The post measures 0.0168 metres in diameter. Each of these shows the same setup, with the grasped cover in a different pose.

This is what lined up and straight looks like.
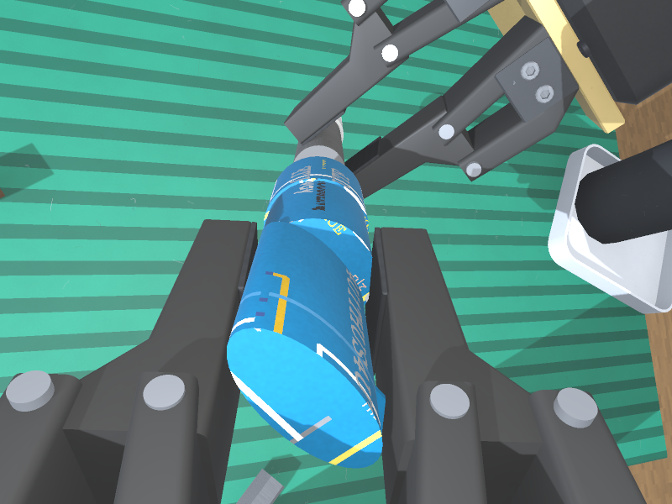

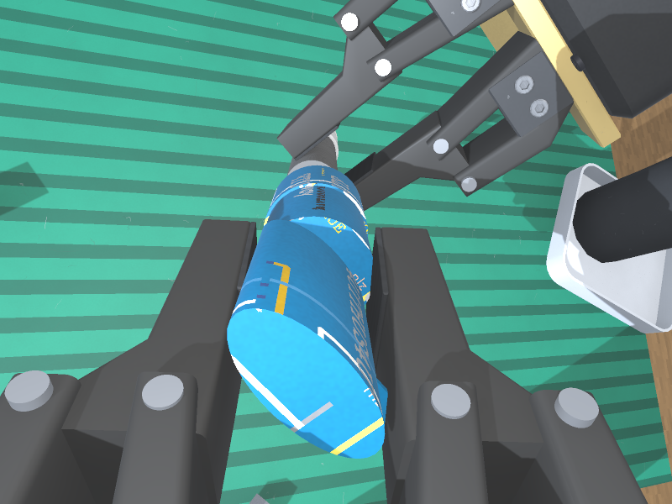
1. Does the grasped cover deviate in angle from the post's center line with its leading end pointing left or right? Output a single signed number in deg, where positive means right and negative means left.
-0.1
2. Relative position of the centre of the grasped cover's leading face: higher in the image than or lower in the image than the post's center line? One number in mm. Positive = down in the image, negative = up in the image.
-0.3
